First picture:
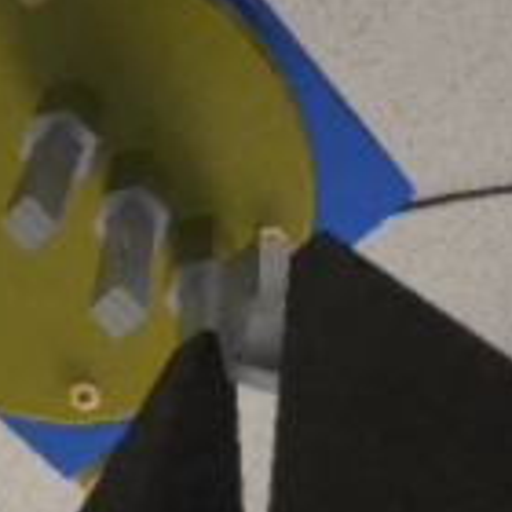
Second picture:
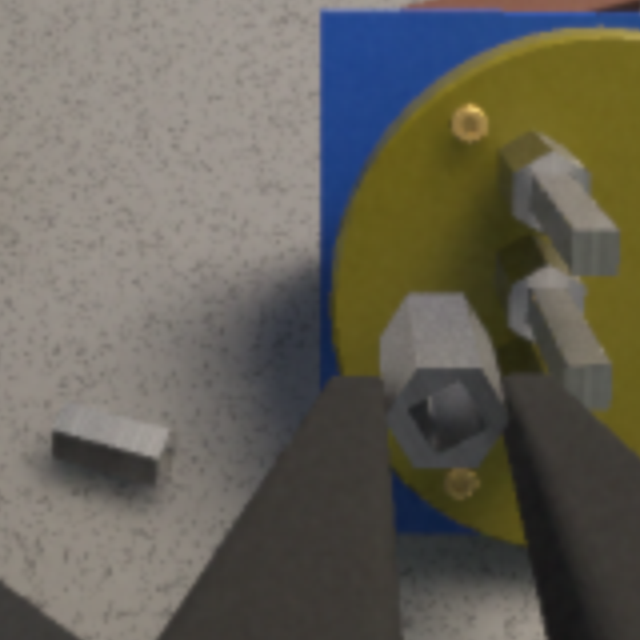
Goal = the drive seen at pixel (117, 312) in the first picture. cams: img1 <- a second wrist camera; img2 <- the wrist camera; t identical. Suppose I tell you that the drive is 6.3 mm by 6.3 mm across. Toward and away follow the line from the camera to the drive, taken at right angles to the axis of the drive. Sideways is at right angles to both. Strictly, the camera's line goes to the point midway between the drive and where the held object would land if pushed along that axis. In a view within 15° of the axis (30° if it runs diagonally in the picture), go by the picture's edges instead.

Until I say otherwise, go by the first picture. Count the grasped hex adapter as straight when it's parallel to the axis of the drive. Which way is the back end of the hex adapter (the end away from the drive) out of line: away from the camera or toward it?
Toward it
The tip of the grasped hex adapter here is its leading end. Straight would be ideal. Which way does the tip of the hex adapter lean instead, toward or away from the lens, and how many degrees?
Away from the lens, 3°
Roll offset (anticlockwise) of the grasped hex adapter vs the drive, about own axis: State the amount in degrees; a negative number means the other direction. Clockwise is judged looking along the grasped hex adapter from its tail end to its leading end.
30
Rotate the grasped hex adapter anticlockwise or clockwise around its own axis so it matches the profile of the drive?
Clockwise
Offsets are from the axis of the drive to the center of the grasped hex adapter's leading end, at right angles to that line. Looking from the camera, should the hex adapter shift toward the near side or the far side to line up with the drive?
Far side
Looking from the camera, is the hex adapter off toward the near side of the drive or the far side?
Near side
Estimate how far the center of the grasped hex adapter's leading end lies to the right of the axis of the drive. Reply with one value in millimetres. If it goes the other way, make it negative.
21.8
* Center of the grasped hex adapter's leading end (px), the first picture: (270, 280)
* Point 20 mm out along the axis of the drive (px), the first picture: (108, 374)
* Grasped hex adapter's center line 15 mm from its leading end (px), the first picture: (270, 319)
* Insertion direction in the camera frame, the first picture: [-0.06, -0.32, 0.95]
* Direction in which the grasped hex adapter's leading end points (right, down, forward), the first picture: [-0.01, -0.26, 0.96]
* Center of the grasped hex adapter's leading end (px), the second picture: (434, 338)
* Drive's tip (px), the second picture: (588, 387)
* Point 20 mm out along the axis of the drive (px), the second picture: (616, 442)
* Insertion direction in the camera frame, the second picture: [0.00, -0.26, 0.96]
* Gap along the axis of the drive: 6.5 mm
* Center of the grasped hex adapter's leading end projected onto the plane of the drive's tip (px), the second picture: (431, 324)
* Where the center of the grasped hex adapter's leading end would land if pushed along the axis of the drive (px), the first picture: (267, 263)
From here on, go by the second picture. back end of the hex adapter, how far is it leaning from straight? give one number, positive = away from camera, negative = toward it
+4°
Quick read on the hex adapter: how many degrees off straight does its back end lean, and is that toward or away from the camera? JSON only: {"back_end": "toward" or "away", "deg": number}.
{"back_end": "away", "deg": 4}
